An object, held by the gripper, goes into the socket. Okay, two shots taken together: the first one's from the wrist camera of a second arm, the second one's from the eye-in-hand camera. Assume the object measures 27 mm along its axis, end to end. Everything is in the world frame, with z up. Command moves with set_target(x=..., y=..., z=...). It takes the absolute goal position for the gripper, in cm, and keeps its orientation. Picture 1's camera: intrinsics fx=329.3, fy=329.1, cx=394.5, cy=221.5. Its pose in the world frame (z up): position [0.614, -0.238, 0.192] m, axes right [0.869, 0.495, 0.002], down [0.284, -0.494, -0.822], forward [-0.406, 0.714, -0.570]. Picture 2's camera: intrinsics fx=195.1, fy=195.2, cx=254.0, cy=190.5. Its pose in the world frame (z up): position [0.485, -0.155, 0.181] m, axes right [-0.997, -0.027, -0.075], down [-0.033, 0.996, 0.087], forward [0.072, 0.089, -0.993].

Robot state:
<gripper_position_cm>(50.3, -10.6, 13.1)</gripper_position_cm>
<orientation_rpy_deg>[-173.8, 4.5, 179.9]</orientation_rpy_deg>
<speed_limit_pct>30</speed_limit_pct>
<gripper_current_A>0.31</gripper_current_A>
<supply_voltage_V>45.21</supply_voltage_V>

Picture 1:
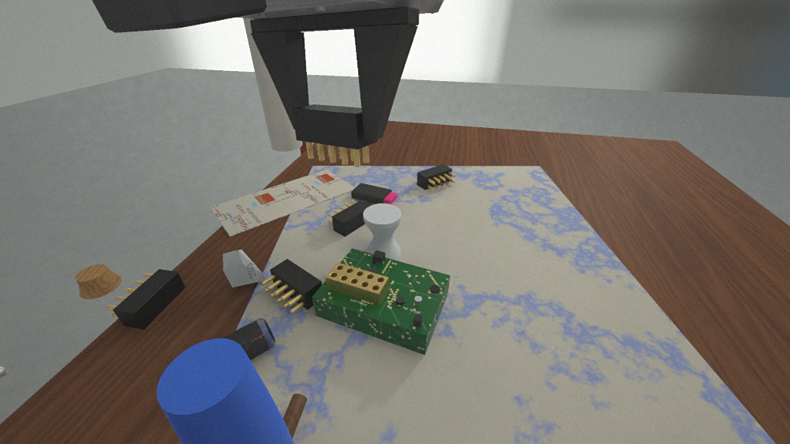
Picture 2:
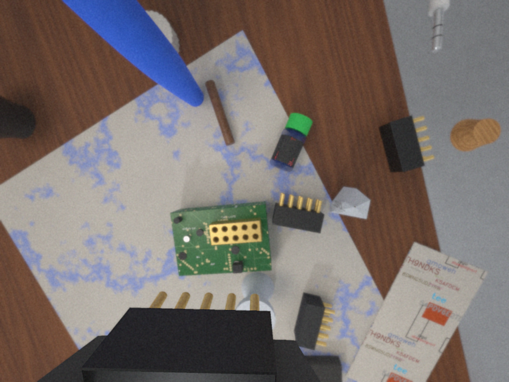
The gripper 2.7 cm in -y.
set_target(x=50.3, y=-13.3, z=13.1)

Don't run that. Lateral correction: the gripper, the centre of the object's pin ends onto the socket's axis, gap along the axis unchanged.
set_target(x=50.9, y=-10.6, z=13.1)
